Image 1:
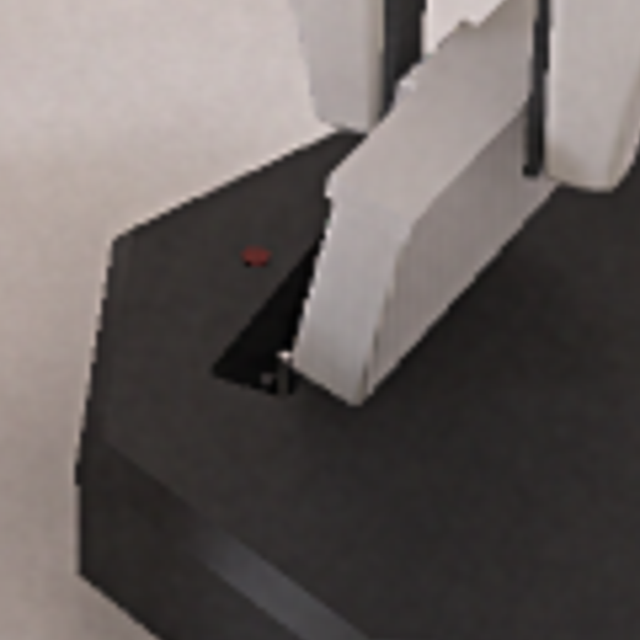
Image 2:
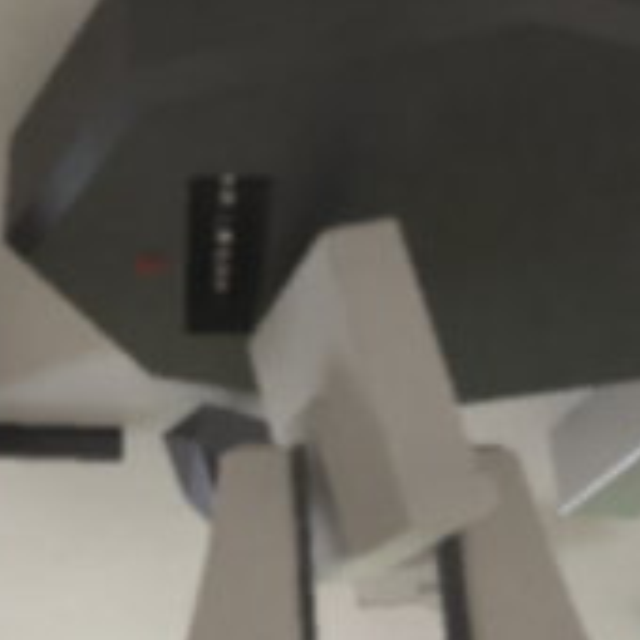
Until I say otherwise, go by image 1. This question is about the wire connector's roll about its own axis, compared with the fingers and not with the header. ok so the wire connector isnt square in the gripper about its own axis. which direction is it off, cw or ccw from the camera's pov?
cw

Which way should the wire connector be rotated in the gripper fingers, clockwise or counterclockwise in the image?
Counterclockwise

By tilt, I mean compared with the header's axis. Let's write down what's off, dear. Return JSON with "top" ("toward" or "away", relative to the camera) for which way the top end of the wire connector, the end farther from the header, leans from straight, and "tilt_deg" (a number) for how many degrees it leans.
{"top": "toward", "tilt_deg": 13}

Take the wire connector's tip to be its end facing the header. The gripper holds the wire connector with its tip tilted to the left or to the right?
The tip is tilted to the left.

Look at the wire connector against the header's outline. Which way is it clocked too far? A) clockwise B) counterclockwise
A

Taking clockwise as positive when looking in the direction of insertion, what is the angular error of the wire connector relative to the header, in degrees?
7°

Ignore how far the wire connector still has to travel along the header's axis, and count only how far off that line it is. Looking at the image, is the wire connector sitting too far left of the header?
No

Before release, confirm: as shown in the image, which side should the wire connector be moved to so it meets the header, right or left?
Left

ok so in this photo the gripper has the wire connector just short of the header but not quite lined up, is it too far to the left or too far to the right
too far to the right

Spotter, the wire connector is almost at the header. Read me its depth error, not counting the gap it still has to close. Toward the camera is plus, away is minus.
+1.7 mm

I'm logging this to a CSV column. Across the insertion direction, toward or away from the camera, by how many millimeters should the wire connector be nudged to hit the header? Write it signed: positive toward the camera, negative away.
-1.7

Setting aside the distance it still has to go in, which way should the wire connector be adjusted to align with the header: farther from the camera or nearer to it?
Farther
